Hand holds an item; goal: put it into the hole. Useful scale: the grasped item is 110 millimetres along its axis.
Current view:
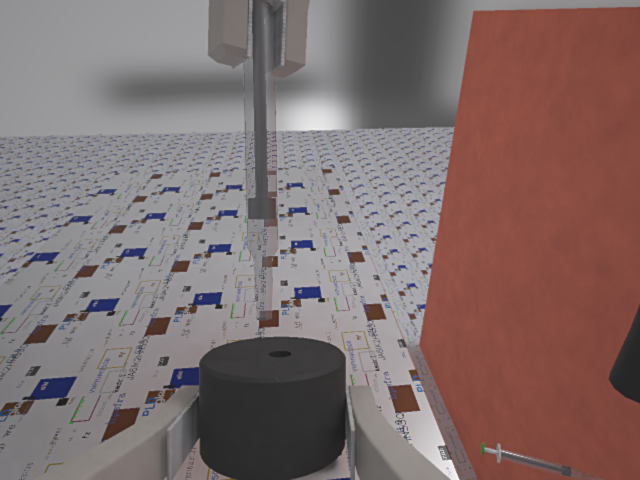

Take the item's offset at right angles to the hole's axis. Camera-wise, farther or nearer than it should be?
Nearer

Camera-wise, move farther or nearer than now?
Farther

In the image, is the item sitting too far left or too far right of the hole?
Left

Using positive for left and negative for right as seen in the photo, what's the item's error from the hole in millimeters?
+4.8 mm
